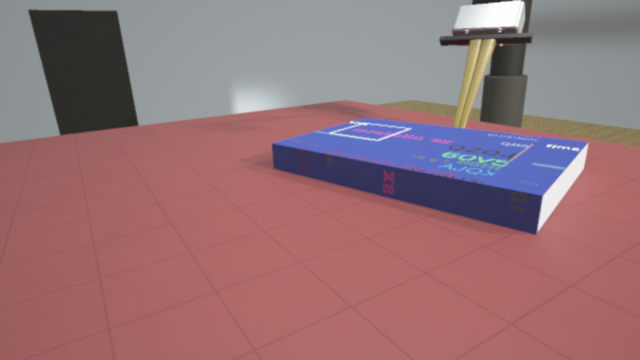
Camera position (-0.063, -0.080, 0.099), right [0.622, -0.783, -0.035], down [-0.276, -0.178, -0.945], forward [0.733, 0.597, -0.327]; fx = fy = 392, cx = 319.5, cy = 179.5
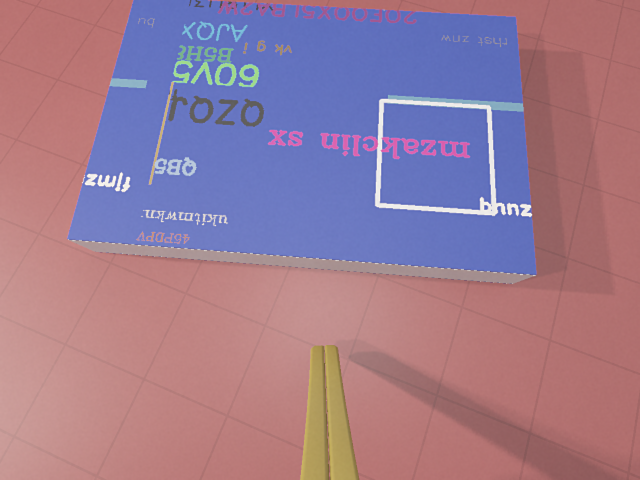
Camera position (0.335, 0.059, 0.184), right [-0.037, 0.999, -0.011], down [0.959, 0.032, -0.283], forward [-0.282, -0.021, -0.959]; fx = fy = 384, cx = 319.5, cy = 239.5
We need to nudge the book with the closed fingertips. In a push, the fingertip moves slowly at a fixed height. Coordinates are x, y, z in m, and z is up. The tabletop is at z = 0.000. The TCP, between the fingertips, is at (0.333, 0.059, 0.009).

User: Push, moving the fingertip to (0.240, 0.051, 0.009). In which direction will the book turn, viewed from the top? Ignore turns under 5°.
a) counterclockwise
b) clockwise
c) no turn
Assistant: c
